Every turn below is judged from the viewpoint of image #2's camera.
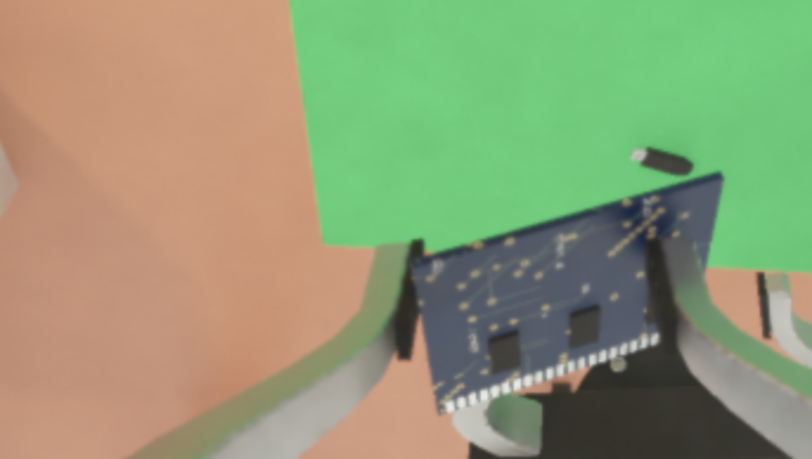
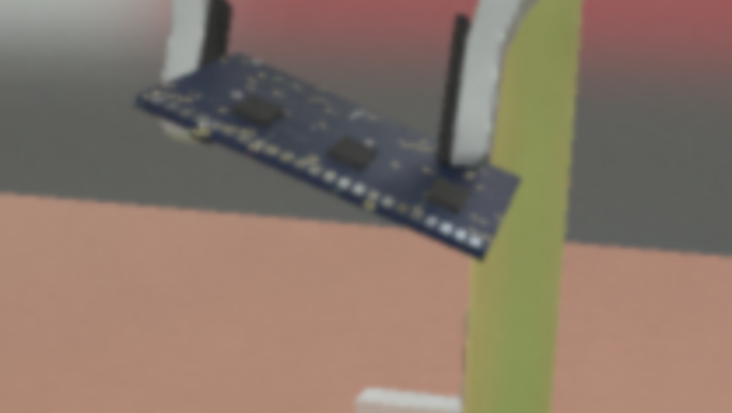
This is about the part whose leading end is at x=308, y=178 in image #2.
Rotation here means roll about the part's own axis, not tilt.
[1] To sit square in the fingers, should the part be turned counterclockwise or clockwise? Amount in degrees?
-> Counterclockwise, 18 degrees
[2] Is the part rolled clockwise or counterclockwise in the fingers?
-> Clockwise
